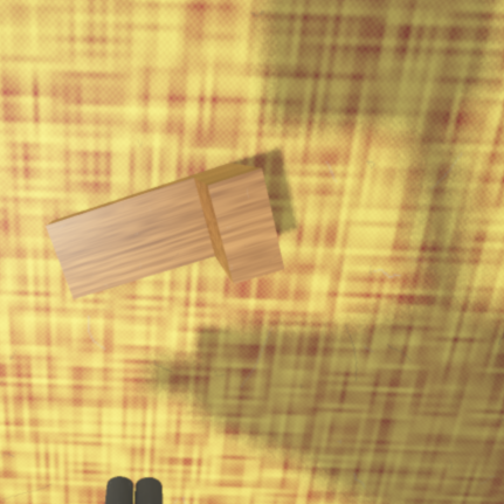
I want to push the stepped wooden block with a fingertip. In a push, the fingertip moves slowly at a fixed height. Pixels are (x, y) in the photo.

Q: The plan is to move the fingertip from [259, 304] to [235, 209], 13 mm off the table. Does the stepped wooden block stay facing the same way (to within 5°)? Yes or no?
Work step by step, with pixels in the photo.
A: In the photo, it goes mostly up.
The center of mass is at [180, 227].
The push's line passes right of the center of mass.
Pushing up, right of the center of mass, turns it counterclockwise.
Answer: No
